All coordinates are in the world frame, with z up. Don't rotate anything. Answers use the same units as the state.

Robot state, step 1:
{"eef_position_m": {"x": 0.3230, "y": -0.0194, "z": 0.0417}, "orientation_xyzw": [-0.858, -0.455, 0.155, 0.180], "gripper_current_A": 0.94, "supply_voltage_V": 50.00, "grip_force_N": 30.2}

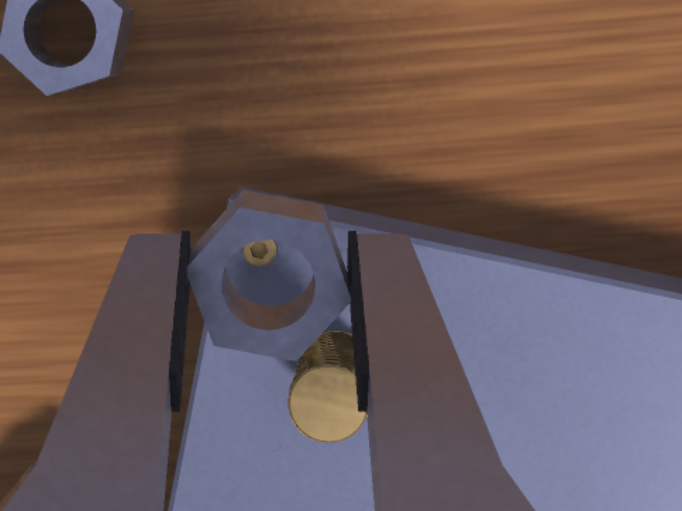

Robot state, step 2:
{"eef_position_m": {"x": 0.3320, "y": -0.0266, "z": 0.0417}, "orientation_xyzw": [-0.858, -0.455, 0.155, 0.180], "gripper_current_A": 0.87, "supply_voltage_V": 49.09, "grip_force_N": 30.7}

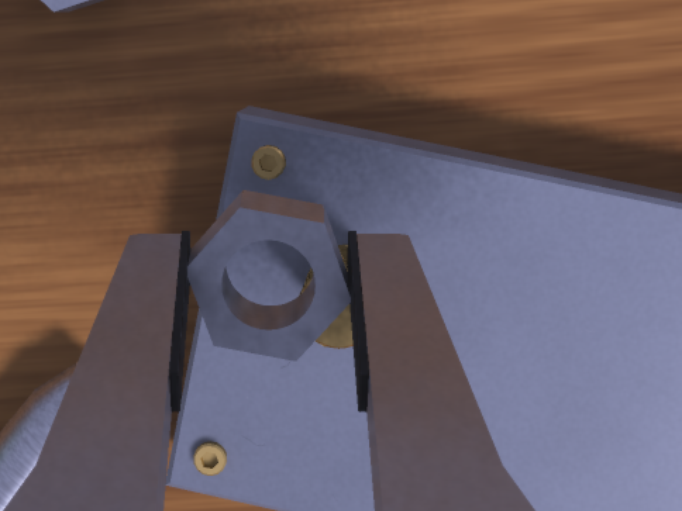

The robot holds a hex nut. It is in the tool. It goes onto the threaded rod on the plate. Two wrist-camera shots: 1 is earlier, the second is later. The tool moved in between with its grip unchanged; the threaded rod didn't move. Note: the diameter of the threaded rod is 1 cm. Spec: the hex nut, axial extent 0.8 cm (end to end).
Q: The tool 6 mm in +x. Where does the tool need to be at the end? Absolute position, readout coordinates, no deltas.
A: {"x": 0.3380, "y": -0.0266, "z": 0.0417}
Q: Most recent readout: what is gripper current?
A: 0.87 A
